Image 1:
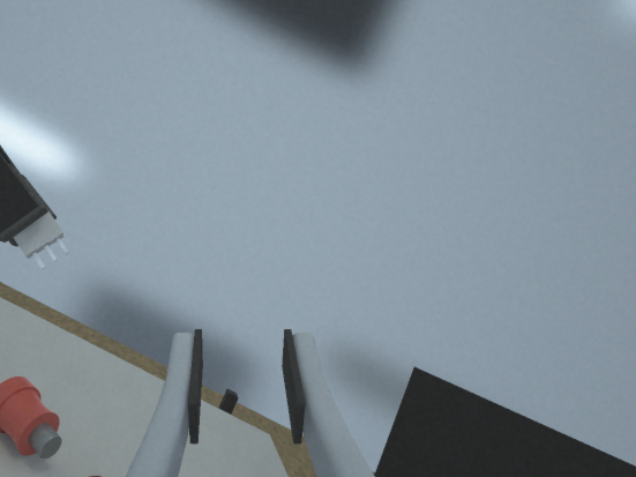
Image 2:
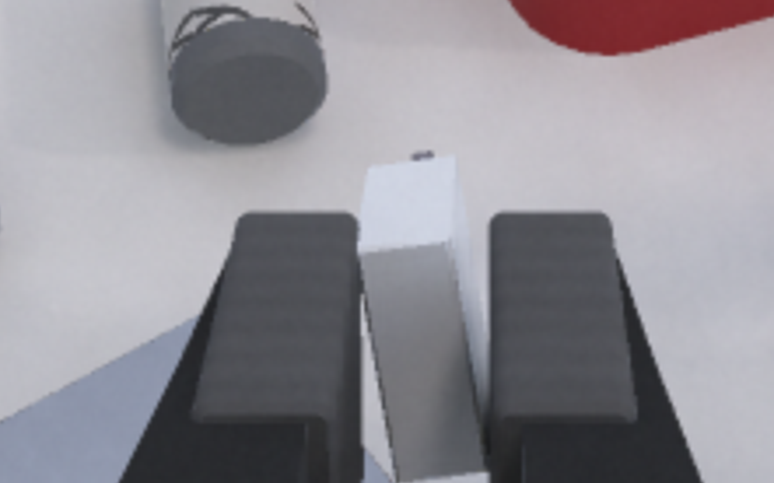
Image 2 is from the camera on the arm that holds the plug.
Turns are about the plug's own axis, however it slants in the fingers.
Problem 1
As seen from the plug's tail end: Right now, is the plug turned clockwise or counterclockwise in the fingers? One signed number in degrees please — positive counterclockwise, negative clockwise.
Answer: 9

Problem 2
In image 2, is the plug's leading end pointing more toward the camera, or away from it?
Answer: Away
